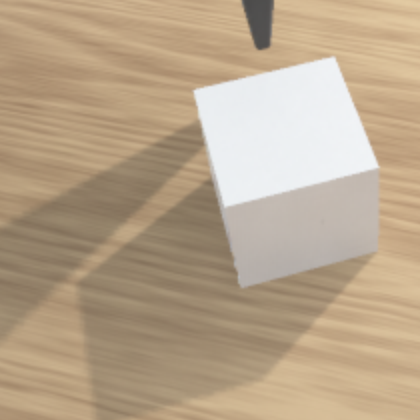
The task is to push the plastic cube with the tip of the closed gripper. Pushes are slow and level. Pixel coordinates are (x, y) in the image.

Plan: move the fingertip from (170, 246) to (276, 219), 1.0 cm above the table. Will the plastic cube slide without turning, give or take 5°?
No
